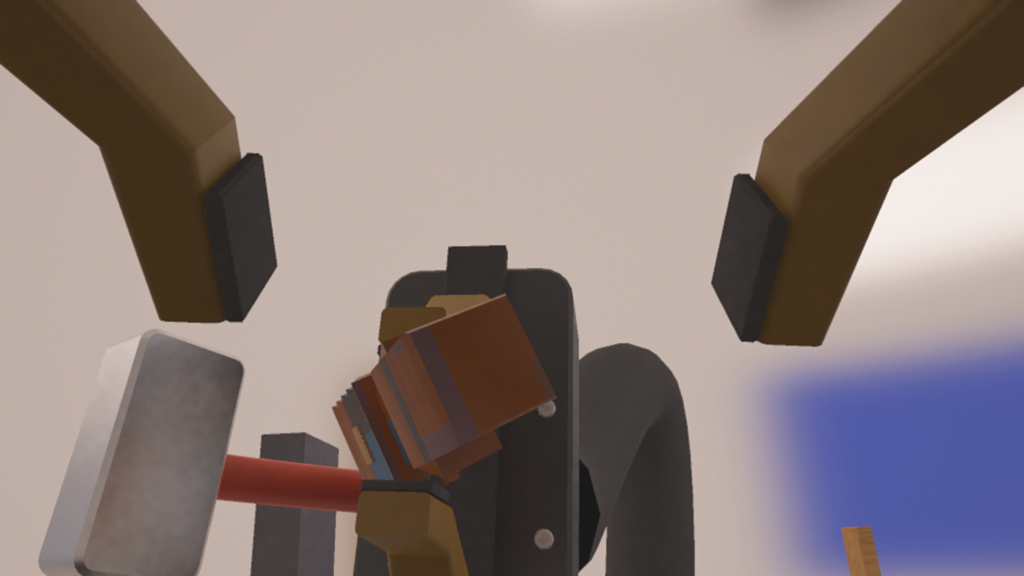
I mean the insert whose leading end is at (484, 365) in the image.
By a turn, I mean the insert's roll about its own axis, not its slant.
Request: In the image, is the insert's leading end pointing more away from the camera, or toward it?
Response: Toward
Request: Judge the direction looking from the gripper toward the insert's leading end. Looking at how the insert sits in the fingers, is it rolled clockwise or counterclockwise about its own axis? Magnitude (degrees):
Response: Clockwise, 31°
